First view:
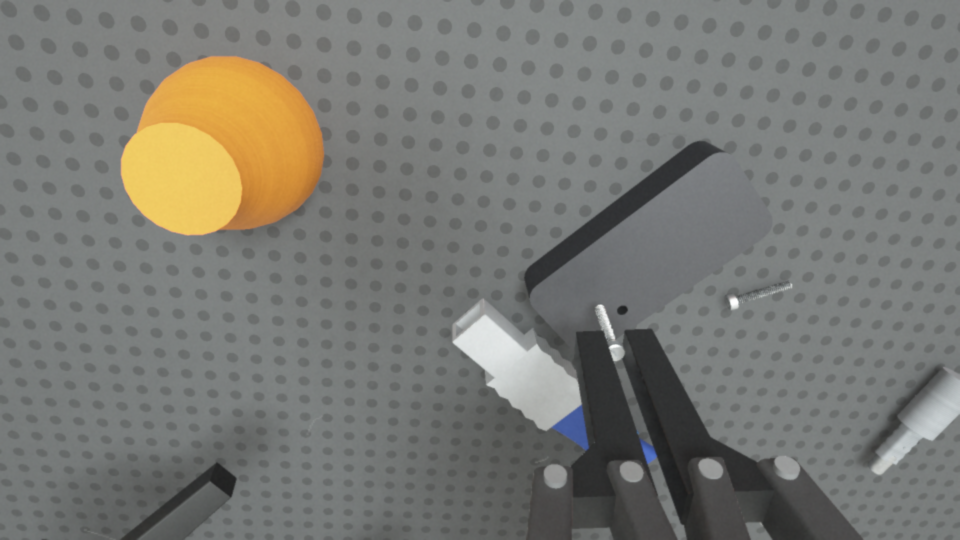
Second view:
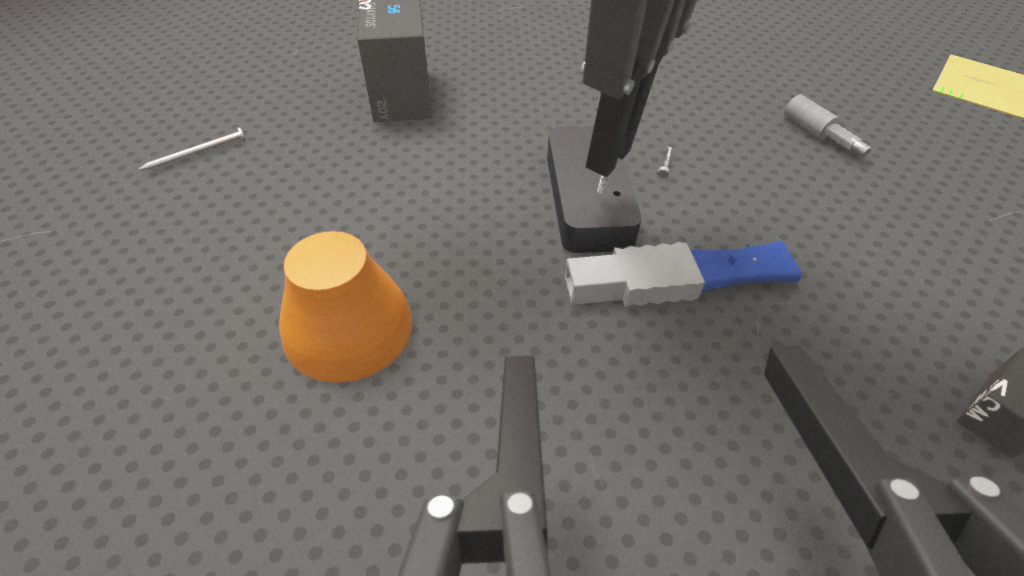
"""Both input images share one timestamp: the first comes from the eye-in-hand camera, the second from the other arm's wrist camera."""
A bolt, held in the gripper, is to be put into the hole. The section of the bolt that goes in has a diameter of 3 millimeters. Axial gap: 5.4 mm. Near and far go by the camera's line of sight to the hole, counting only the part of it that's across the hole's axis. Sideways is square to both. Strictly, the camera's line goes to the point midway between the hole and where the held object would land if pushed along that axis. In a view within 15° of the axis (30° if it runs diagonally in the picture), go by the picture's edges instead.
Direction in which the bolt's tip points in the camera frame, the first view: [-0.01, -0.52, 0.85]
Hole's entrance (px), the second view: (616, 193)

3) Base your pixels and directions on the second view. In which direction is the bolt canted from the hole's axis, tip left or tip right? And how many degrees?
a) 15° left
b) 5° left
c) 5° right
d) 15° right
b

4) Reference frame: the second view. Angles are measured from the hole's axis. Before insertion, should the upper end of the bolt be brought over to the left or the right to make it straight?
left
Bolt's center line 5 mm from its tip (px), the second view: (602, 182)
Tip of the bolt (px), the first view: (599, 308)
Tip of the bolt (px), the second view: (600, 191)

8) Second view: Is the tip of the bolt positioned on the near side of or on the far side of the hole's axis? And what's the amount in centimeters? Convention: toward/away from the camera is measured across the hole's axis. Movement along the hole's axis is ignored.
0.67 cm to the near side

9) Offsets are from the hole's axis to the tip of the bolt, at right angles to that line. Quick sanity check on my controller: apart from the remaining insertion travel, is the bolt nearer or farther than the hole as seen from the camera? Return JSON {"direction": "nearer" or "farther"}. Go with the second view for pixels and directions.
{"direction": "nearer"}
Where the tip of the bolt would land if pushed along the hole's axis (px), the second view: (599, 200)
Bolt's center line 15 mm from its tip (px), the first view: (610, 338)
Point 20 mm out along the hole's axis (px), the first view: (641, 344)
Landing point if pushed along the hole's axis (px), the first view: (595, 300)
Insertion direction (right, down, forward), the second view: [-0.01, 0.65, 0.76]
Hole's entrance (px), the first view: (622, 310)

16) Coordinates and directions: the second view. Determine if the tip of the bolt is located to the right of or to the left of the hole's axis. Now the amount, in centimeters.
0.71 cm left

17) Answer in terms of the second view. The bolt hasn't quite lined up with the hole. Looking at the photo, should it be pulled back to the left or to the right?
It should be pulled back to the right.
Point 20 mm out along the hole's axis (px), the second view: (623, 156)
